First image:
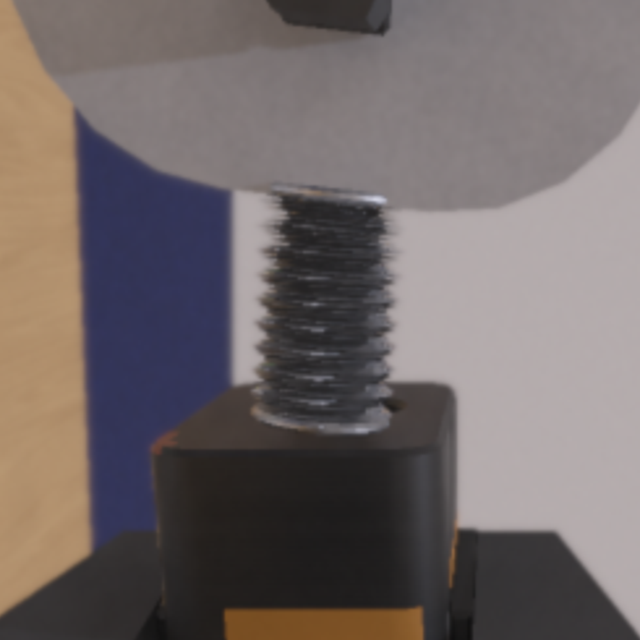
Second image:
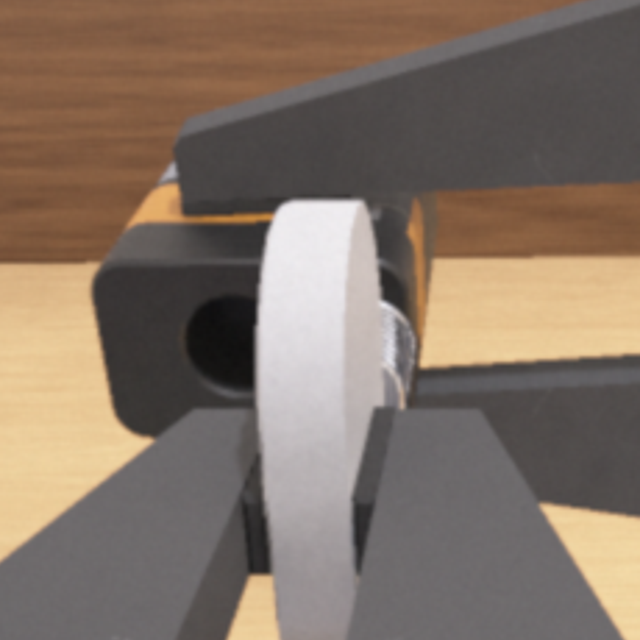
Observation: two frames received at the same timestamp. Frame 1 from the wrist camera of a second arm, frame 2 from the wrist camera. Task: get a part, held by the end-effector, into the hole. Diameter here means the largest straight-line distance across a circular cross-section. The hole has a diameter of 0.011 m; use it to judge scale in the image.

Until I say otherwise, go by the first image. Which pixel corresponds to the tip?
(320, 421)

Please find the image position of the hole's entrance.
(334, 405)

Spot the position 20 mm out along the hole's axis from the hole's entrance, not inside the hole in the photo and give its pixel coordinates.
(323, 144)

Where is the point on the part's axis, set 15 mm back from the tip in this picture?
(334, 199)

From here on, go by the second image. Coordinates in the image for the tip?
(367, 343)

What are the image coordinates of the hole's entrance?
(236, 347)

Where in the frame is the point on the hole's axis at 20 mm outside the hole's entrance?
(198, 441)

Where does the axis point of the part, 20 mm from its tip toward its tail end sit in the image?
(346, 417)

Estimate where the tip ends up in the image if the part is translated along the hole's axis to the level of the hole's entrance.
(368, 338)

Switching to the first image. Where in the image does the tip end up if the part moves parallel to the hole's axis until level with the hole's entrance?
(321, 438)

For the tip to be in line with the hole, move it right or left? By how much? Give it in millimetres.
1.1 mm right

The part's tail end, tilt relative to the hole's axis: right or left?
Right

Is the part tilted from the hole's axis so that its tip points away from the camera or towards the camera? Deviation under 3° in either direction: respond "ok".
ok

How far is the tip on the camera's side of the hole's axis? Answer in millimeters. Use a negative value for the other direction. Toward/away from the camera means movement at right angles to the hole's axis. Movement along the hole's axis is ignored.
13.8

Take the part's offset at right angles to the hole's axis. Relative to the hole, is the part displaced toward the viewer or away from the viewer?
Toward the viewer

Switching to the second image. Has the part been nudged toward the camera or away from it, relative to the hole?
Toward it

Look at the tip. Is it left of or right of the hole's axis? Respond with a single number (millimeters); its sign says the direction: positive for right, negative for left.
12.6

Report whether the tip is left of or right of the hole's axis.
Right

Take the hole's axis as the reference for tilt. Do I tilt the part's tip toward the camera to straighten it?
Yes.

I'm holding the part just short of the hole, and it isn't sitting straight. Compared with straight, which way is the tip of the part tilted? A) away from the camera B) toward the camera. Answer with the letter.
A
